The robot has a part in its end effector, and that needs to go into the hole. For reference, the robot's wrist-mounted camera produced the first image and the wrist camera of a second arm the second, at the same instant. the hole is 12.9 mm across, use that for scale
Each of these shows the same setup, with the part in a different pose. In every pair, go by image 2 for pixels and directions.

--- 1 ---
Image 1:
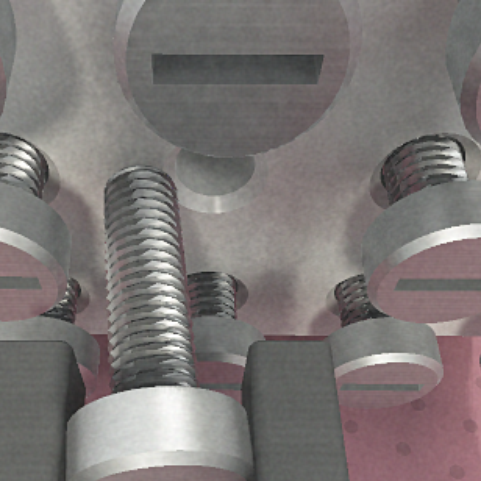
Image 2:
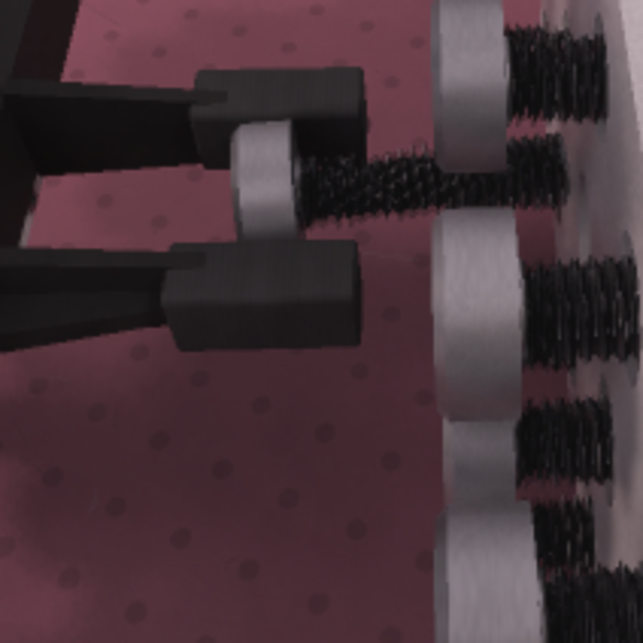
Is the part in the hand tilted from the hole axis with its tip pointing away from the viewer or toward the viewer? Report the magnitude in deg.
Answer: 4.0° away
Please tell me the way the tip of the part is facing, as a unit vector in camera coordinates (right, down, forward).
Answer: [0.99, -0.09, 0.09]

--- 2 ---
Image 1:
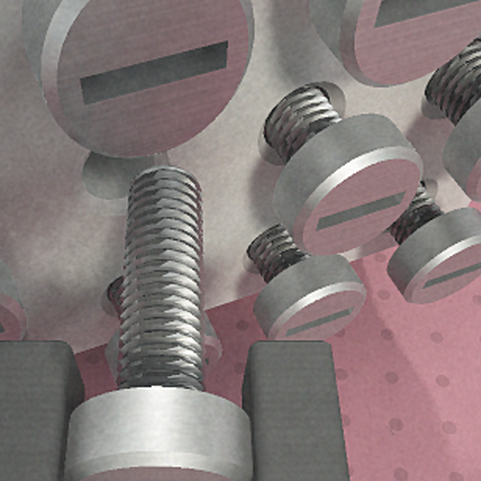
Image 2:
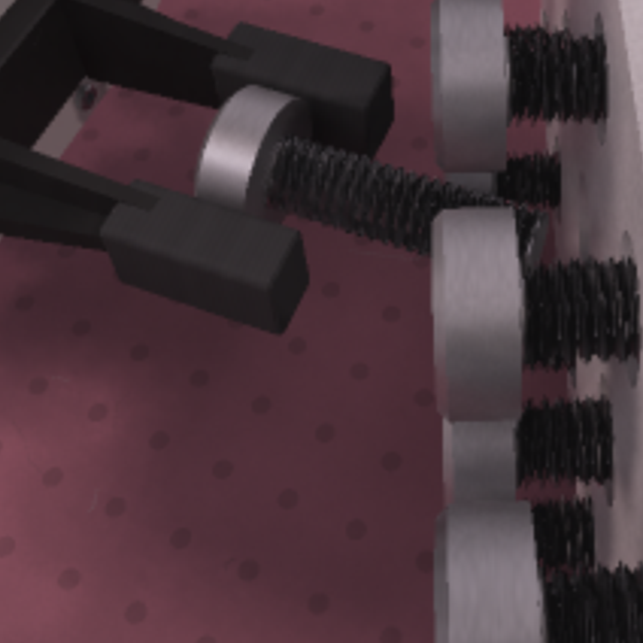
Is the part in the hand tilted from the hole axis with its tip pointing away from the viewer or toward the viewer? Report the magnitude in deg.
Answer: 11.1° toward
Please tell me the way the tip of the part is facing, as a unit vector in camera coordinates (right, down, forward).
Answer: [0.94, 0.27, -0.20]

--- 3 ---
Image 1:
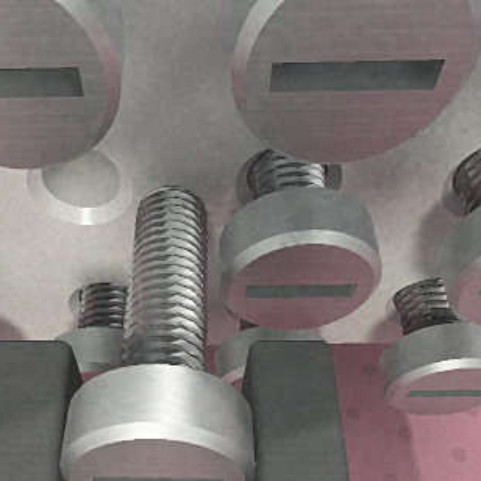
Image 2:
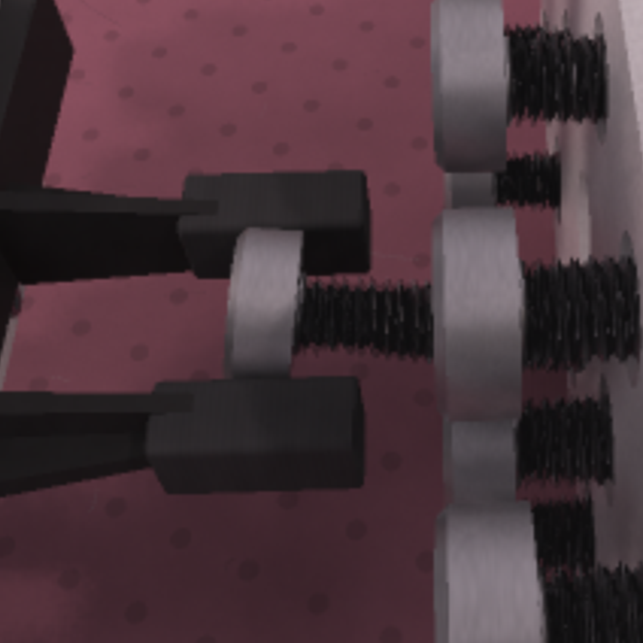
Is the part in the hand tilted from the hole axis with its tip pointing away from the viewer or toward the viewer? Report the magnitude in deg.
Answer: 7.0° away
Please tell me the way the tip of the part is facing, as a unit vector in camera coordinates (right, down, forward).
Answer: [0.99, 0.09, 0.12]

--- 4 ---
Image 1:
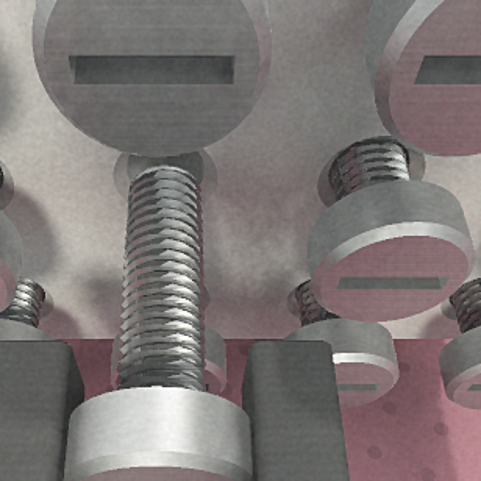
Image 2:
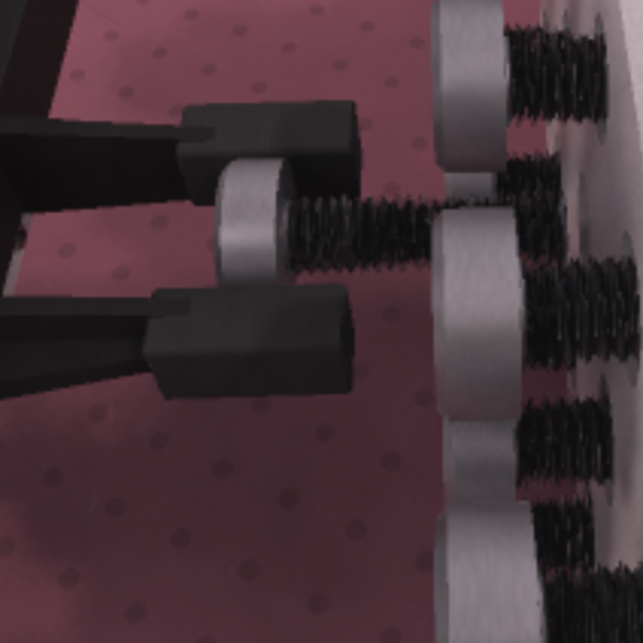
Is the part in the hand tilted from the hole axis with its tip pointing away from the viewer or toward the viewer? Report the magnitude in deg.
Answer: 0.0°
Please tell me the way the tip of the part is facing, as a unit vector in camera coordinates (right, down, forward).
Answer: [1.00, -0.03, 0.02]
